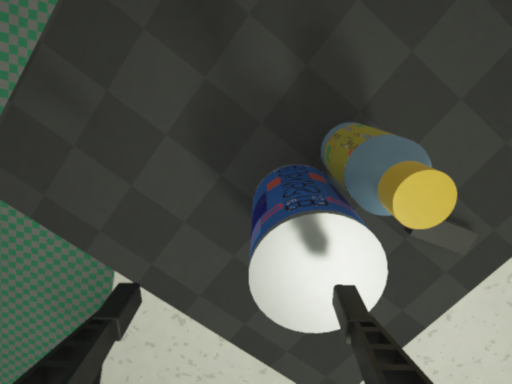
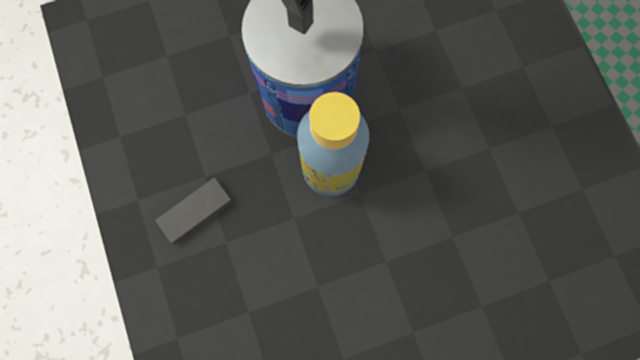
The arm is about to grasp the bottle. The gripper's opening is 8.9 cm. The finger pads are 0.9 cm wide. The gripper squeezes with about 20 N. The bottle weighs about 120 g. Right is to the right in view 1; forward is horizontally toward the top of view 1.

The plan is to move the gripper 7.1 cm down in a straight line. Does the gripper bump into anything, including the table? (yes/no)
yes
